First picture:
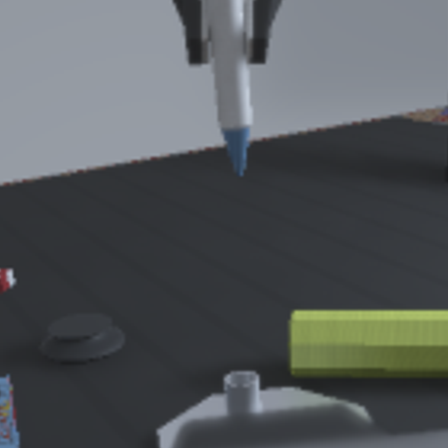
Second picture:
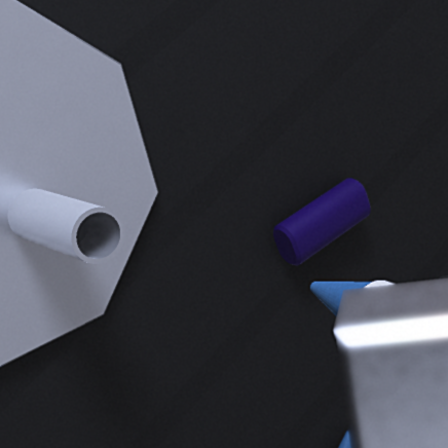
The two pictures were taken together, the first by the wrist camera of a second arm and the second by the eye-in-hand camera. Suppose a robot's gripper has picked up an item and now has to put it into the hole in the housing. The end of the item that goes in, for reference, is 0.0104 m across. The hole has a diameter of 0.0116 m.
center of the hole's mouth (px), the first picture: (241, 378)
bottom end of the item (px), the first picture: (240, 175)
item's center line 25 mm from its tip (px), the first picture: (233, 101)
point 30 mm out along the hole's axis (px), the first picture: (237, 309)
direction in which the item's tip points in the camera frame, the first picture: [0.12, 0.90, 0.42]
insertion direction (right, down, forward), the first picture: [0.08, 0.88, 0.47]
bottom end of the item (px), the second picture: (314, 286)
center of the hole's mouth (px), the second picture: (98, 235)
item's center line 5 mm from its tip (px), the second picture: (331, 293)
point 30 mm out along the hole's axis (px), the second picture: (165, 257)
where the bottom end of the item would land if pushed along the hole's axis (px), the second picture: (99, 221)
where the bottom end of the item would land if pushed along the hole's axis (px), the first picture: (250, 378)

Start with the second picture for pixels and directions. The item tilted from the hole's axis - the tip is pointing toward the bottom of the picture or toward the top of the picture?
up

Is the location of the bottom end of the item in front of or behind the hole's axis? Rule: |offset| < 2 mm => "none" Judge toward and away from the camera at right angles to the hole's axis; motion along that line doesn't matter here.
none

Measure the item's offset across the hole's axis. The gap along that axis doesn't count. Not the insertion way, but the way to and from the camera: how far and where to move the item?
1.1 mm farther from the camera

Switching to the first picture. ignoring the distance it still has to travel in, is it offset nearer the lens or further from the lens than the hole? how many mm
nearer the lens, 0.8 mm

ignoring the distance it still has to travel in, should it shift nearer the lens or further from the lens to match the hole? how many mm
further from the lens, 0.8 mm

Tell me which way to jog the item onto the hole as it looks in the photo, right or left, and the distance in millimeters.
Left, 3.4 millimeters

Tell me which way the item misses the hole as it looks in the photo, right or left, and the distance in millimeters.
Right, 3.4 millimeters
